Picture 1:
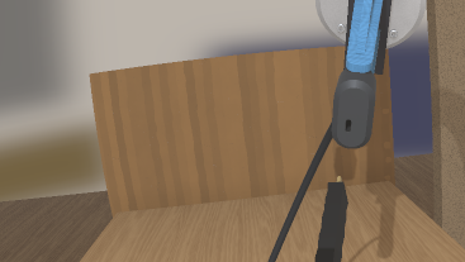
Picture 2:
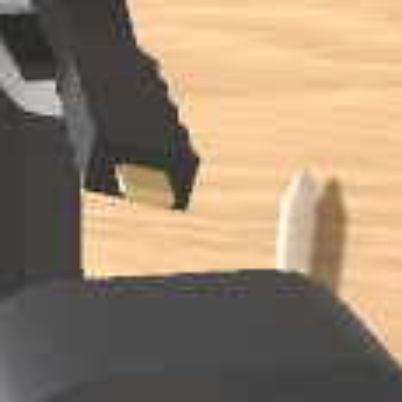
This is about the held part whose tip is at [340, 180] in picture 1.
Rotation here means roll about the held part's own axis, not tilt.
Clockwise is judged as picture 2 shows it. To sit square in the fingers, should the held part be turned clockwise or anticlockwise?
Anticlockwise
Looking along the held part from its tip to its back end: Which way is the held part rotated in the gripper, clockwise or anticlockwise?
Clockwise
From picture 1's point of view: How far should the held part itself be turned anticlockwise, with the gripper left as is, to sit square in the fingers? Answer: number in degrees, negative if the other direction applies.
-15
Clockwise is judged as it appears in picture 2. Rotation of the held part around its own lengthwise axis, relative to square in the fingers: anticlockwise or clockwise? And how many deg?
Clockwise, 15 deg
